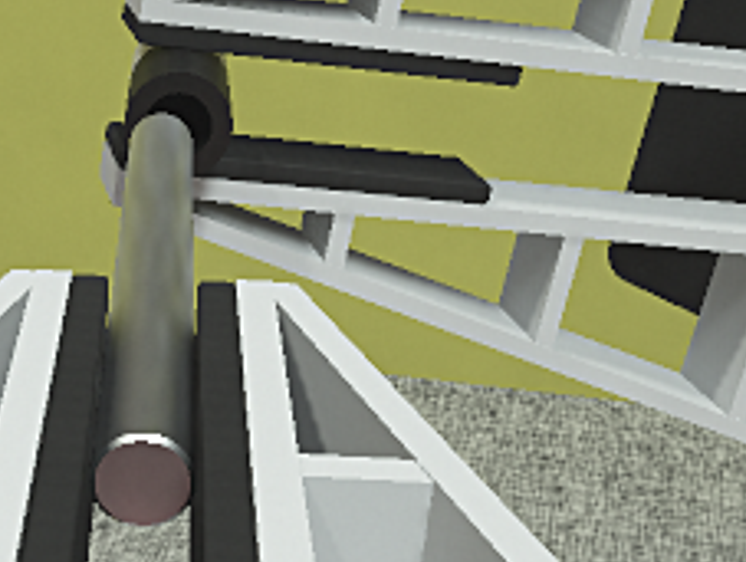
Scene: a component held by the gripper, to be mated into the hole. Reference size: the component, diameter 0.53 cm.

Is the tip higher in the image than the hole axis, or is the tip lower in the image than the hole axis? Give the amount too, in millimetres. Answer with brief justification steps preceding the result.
Tip at (161, 143), hole at (178, 126)
Gap along the axis ≈ 9.6 mm
Pushed straight in, it lands at (162, 114)
Its miss has a component of 11.7 px toward the top of the picture
Scale that way ≈ 10.94 px/mm
Offset = 11.7 / 10.94 = 1.1 mm
=> higher, 1.1 mm
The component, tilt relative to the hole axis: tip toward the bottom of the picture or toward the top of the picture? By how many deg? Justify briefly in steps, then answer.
Tip at (161, 143)
50 mm back along its center line: (147, 389)
If it were straight, that would be at (147, 389)
The difference has a component of 0.0 px toward the top of the picture
At about 16.37 px/mm, that's 0.0 / 16.37 = 0.0 mm
Its rear end leans asin(0.0 / 50) = 0° that way
=> 0°
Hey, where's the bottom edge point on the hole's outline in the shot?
(177, 159)
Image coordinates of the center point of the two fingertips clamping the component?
(149, 354)
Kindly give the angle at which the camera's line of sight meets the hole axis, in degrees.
15°
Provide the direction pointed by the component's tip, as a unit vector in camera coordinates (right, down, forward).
[0.05, -0.45, 0.89]
